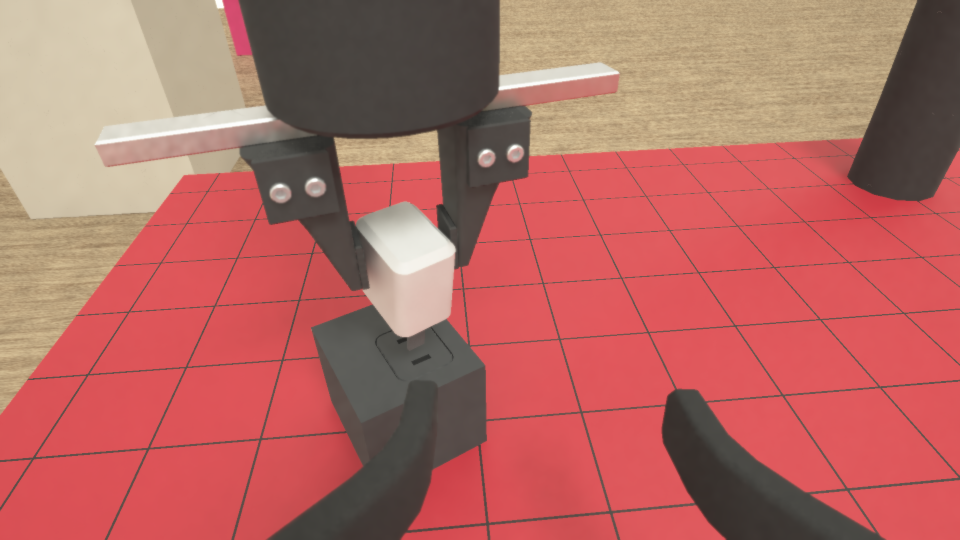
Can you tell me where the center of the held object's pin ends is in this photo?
(406,334)
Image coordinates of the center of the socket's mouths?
(413,348)
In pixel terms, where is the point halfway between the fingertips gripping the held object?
(406,266)
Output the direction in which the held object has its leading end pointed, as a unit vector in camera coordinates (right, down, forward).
[-0.09, 0.71, 0.70]
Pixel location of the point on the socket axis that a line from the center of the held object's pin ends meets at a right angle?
(411,332)
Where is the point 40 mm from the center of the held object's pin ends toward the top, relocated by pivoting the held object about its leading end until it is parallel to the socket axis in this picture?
(393,241)
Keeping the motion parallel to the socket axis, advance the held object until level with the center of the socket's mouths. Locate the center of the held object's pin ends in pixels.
(408,350)
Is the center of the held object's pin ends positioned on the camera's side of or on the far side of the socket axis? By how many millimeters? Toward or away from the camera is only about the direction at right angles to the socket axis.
Camera's side, 0.5 mm
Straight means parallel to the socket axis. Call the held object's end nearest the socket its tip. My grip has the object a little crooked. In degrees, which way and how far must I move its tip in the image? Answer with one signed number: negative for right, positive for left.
-4°
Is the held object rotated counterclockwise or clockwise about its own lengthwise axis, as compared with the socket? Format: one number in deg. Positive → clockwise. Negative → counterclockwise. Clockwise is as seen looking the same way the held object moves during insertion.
-5
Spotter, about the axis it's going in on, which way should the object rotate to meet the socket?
Clockwise
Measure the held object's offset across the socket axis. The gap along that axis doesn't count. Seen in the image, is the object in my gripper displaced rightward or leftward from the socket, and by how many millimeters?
Leftward, 1.8 mm
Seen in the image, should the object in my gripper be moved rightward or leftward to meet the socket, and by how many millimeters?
Rightward, 1.8 mm
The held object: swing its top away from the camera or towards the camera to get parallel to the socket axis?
Away
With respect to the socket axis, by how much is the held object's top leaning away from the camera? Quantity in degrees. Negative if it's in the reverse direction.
-9
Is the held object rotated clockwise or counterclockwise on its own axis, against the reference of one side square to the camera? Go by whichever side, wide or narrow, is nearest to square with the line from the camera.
Counterclockwise
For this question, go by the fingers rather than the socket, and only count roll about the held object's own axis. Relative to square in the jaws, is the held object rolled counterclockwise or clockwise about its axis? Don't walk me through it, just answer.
Counterclockwise
